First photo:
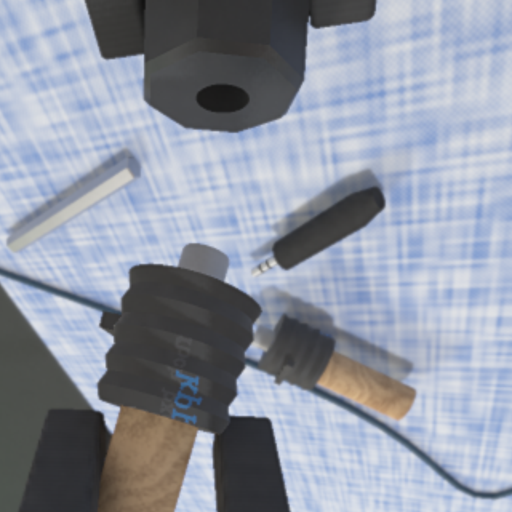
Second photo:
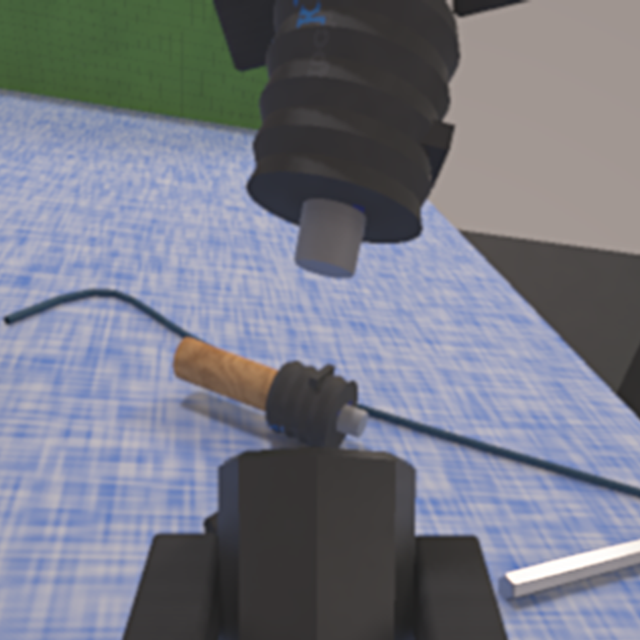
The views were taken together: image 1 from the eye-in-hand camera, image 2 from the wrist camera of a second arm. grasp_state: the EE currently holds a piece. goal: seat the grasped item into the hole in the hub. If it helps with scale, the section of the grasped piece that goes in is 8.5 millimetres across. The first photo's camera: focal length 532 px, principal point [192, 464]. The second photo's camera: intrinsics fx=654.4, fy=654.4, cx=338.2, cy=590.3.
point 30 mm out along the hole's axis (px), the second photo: [315, 239]
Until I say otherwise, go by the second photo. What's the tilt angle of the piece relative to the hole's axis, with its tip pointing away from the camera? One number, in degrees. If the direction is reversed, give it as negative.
10.0
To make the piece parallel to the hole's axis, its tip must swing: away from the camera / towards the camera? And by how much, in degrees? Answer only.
towards, 10.0°
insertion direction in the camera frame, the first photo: [0.04, -0.99, -0.14]
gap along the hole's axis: 25 mm
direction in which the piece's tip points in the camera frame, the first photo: [0.28, -0.96, -0.03]
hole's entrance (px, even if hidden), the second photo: [315, 460]
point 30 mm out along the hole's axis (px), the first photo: [214, 283]
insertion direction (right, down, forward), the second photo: [-0.01, 1.00, 0.07]
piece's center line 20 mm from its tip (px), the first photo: [174, 365]
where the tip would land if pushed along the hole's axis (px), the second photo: [323, 459]
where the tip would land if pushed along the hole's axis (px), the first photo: [213, 94]
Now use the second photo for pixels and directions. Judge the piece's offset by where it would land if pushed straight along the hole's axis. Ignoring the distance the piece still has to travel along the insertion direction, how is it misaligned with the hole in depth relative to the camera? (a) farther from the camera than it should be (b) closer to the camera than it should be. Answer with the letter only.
b
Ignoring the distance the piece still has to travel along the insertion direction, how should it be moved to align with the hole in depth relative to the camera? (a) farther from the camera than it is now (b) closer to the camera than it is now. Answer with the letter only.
a
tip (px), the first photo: [206, 254]
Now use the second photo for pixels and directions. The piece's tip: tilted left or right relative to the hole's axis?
left
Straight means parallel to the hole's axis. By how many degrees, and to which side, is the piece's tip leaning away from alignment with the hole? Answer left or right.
11.3 degrees, left
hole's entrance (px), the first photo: [222, 99]
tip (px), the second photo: [324, 269]
